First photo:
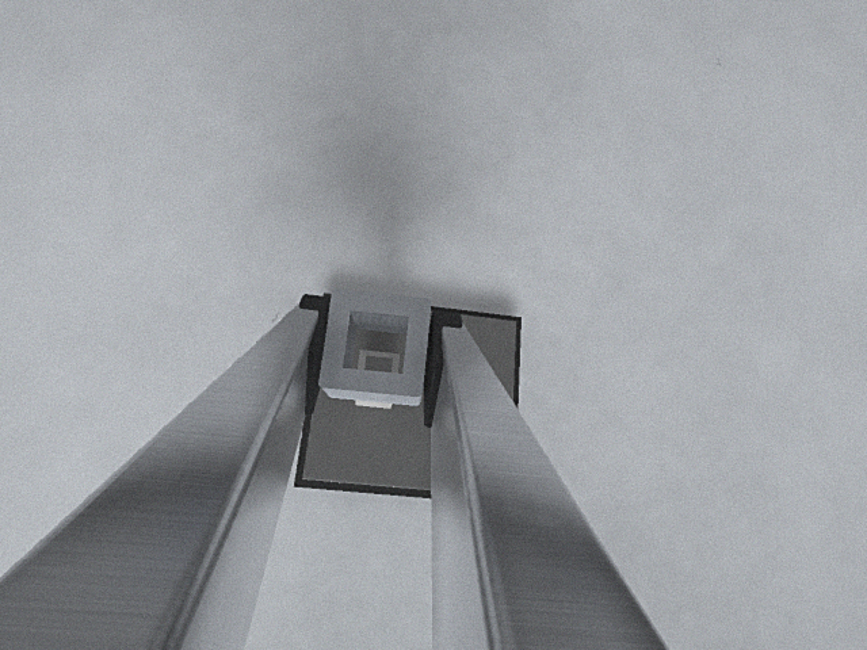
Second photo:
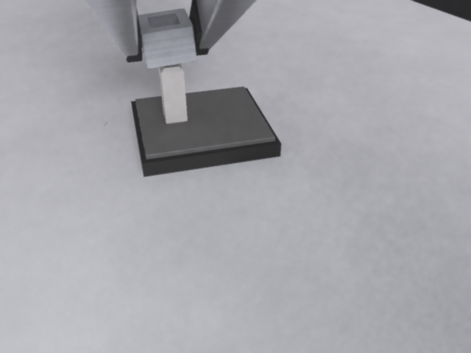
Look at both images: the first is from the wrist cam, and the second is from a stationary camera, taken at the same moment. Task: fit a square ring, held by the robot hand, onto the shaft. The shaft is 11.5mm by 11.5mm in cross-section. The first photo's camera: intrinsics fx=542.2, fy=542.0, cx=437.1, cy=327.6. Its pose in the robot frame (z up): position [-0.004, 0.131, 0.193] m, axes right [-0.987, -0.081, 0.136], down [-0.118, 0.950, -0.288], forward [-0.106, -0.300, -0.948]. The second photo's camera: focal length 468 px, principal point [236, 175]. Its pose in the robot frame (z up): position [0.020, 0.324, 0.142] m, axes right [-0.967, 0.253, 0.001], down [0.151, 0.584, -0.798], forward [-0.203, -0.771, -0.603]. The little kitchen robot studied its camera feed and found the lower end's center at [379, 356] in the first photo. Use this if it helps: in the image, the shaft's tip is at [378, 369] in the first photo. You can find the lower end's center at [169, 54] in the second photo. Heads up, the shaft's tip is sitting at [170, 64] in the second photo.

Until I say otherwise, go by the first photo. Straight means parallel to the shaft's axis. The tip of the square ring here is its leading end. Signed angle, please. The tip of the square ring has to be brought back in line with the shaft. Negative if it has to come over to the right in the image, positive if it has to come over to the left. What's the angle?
4.3°

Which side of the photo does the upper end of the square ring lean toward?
The left.

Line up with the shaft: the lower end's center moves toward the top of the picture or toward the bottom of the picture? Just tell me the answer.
down

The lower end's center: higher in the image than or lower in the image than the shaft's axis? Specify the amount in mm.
2.7 mm higher
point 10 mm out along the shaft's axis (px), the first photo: [379, 361]
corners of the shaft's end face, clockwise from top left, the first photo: [366, 355], [392, 358], [389, 384], [362, 381]
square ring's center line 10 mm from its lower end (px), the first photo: [377, 348]
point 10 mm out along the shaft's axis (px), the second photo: [168, 45]
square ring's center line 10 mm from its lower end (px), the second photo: [165, 35]
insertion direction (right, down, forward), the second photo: [0.00, 0.80, 0.60]
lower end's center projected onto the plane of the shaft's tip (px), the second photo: [169, 62]
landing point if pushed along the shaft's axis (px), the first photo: [378, 360]
